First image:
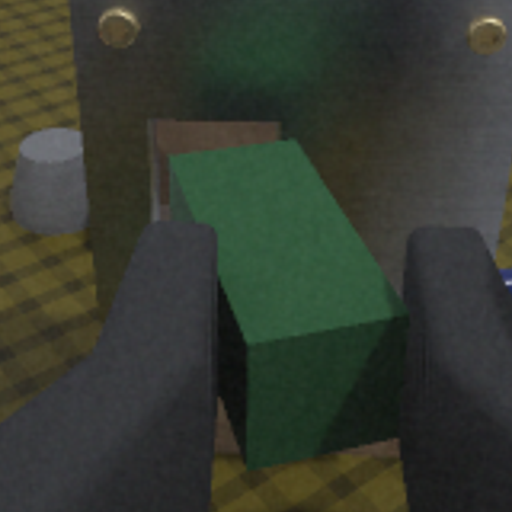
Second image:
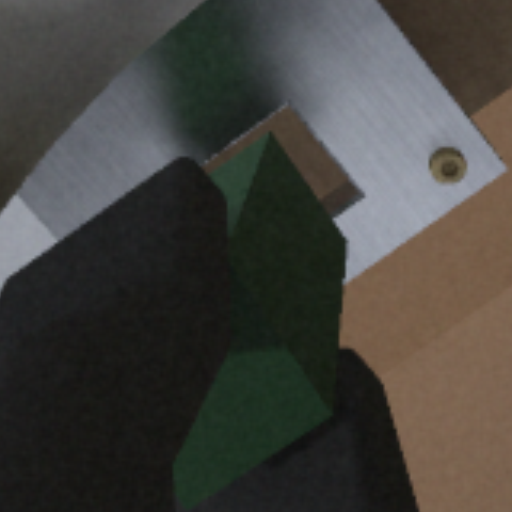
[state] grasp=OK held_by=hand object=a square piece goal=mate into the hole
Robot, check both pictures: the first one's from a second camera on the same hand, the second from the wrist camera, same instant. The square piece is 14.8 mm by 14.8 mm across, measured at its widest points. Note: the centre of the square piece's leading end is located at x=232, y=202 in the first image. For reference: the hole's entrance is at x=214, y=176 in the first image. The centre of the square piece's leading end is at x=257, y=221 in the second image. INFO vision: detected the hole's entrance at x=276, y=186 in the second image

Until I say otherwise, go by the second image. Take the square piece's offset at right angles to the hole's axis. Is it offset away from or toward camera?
Toward
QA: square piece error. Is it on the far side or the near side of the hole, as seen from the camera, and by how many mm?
Near side, 1.4 mm
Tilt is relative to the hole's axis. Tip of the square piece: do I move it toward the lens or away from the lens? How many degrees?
Toward the lens, 14°
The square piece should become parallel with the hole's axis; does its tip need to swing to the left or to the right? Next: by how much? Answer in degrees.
Left, 10°
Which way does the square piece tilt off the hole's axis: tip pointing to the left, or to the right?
Right
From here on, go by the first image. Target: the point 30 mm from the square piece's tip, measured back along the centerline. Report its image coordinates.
x=316, y=371
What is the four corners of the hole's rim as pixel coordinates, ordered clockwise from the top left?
x=151, y=122, x=276, y=125, x=273, y=226, x=157, y=224
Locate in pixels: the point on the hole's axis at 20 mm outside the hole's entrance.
x=204, y=276
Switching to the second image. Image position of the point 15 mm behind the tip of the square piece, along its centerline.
x=238, y=281
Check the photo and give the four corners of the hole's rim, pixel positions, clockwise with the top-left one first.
x=190, y=177, x=288, y=106, x=360, y=195, x=263, y=263
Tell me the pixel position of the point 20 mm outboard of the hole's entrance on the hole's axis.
x=294, y=298
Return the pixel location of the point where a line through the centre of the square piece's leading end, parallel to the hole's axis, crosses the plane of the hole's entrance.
x=252, y=179
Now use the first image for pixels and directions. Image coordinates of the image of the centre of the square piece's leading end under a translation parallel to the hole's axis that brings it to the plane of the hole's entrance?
x=235, y=164
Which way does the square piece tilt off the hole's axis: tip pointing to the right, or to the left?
Left
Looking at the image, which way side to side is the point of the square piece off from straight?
Left
